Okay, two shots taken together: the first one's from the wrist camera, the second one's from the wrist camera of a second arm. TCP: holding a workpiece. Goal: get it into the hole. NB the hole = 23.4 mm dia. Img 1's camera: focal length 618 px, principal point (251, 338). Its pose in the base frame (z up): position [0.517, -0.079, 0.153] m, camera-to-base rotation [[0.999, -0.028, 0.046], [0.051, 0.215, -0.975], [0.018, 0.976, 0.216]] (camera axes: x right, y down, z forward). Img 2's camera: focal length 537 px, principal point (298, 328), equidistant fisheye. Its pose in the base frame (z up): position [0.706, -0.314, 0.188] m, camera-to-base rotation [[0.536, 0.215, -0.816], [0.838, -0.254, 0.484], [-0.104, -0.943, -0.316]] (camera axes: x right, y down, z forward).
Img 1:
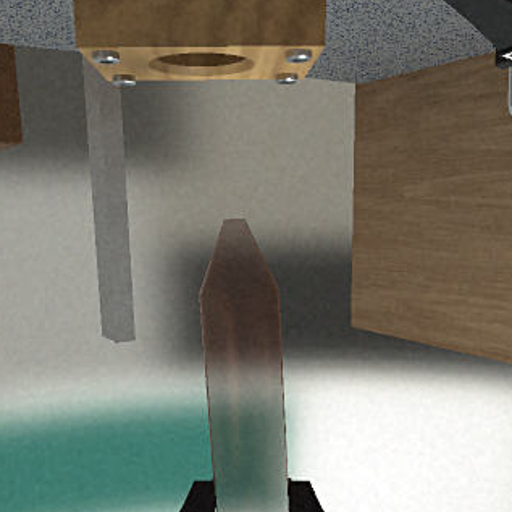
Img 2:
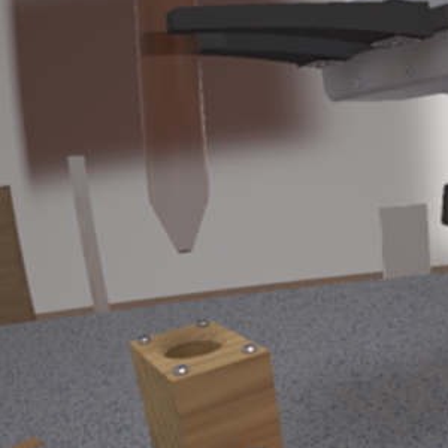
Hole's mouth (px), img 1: (201, 65)
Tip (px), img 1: (234, 218)
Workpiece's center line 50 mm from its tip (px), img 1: (245, 398)
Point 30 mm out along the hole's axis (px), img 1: (205, 186)
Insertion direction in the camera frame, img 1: [-0.02, -0.98, -0.22]
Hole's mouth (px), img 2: (192, 345)
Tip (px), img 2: (184, 251)
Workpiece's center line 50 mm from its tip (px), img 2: (172, 114)
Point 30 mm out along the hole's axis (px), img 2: (179, 272)
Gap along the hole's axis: 38.6 mm
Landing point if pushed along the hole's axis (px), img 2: (201, 350)
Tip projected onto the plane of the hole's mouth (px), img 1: (230, 64)

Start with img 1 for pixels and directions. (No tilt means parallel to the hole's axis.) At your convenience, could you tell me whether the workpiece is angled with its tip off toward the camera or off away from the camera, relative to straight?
Away

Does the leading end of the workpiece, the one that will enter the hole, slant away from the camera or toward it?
away

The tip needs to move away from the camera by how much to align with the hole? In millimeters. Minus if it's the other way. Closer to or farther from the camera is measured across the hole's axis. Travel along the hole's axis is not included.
0.7

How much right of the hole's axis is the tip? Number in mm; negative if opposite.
7.4

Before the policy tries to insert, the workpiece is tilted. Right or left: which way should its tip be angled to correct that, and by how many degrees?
Right, 2 degrees

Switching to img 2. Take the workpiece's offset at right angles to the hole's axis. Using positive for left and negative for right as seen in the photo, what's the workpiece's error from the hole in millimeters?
-3.1 mm

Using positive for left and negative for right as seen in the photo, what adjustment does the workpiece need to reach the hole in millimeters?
+3.1 mm
